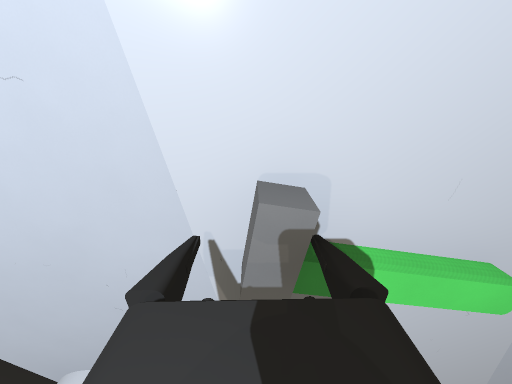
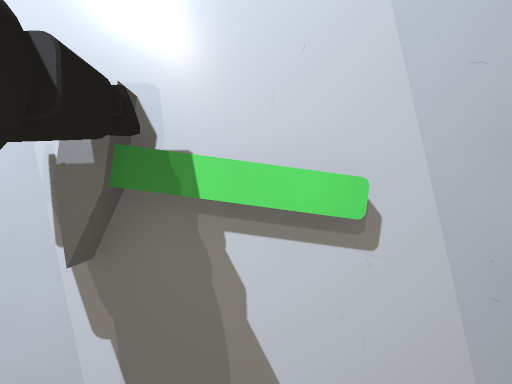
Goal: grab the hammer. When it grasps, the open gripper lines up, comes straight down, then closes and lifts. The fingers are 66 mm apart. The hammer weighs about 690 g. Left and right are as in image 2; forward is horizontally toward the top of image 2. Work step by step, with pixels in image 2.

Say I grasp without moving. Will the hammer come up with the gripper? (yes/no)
Open fingertips: [31, 132] and [133, 129]
Their height above the table: 15 mm
Way in: clear.
The fingers overlap it by 15 mm from their tips.
Width at the pads: 29 mm
Once gripped, the pads press on it head-on.
Weight: about 690 g
Center of mass: [107, 159], 19 mm horizontally from the middle of where it's gripped
The pads can hold that.
Answer: yes
